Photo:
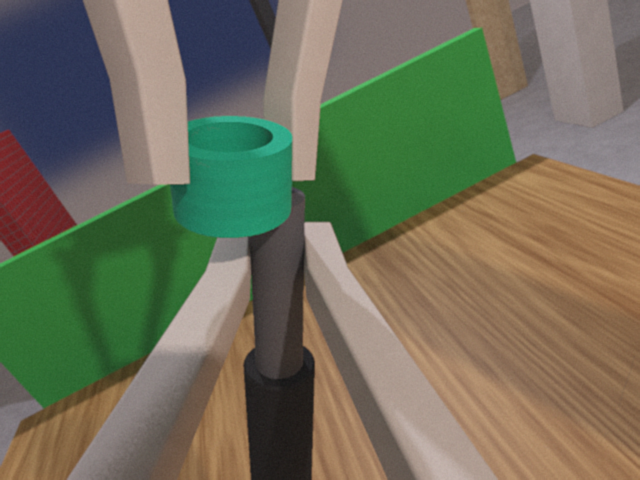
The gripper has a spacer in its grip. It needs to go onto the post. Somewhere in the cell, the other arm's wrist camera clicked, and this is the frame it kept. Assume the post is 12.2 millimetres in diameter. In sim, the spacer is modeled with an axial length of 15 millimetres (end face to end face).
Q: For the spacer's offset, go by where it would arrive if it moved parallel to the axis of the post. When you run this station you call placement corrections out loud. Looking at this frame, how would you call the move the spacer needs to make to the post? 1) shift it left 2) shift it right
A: 2
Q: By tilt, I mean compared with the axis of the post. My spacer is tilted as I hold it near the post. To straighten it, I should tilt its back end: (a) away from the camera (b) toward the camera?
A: a
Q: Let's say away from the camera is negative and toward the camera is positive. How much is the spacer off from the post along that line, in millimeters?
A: +7.6 mm
